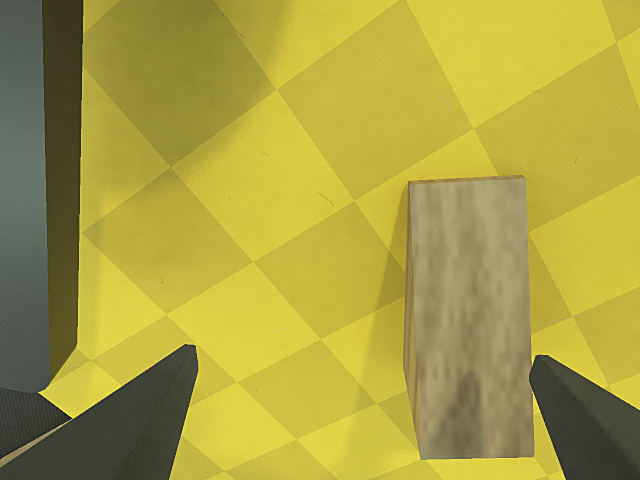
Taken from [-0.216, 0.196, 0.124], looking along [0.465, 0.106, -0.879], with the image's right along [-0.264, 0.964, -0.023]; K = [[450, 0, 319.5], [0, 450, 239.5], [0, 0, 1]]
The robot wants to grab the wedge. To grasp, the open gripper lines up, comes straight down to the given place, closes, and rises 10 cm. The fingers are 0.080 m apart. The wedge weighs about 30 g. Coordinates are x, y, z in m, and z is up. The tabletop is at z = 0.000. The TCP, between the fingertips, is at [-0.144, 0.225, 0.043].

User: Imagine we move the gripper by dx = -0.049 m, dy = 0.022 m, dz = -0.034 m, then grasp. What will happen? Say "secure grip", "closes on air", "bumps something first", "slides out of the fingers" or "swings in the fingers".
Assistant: closes on air
